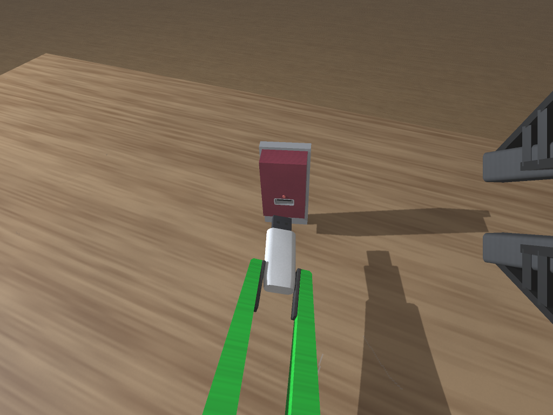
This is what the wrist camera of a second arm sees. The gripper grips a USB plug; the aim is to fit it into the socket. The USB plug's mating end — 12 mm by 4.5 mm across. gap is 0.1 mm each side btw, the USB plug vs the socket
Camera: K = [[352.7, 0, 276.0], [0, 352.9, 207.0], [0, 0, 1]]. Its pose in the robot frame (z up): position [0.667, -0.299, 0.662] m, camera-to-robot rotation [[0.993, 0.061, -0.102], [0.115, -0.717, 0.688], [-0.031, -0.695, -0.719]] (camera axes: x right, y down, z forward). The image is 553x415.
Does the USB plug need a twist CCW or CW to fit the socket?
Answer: It needs a 15° twist CCW.

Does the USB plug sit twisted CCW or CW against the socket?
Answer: It sits twisted 15° CW.

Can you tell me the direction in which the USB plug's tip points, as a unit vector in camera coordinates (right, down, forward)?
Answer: [0.04, -0.72, 0.70]

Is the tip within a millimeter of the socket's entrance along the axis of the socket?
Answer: No

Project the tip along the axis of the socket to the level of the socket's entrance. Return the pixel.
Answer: [284, 202]

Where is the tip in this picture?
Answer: [281, 218]

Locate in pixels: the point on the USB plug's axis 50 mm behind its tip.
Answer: [279, 287]

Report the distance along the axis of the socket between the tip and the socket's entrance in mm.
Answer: 14.9 mm

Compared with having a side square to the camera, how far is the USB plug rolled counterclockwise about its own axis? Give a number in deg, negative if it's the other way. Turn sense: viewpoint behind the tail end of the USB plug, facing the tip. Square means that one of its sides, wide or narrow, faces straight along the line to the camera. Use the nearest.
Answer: -12

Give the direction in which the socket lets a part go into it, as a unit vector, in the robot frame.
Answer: [0.00, 1.00, 0.00]

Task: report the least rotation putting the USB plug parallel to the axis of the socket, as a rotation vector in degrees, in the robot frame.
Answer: [0, 0, -4]

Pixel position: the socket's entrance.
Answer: [284, 202]

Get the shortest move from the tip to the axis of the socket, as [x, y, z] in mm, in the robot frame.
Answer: [0.0, 0.0, 0.1]

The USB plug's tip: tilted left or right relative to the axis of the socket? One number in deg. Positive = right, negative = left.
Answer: -4
